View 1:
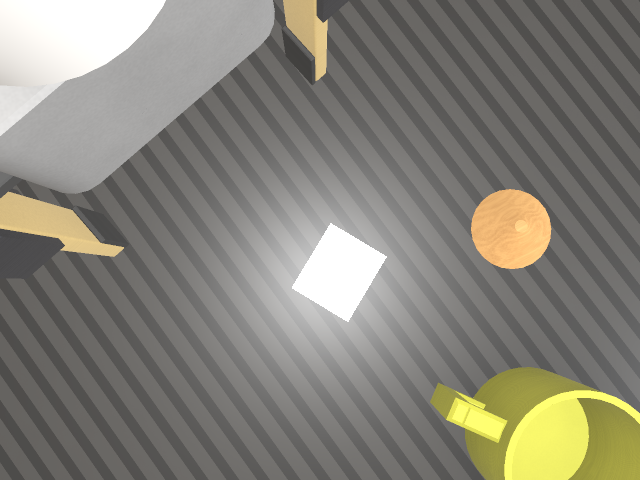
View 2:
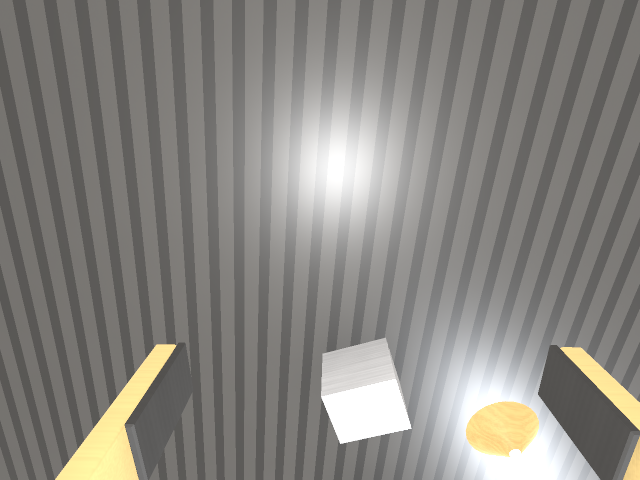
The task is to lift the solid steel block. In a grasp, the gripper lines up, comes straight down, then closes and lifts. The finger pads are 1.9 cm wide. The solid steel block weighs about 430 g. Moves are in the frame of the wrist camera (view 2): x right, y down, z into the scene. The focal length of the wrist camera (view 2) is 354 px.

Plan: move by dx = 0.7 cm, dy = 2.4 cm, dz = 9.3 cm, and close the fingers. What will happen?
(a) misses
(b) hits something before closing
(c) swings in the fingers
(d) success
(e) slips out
e

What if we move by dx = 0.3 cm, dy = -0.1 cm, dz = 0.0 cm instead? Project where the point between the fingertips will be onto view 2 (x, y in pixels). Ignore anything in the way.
[371, 365]

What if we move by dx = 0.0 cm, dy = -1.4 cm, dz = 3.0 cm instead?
[354, 304]
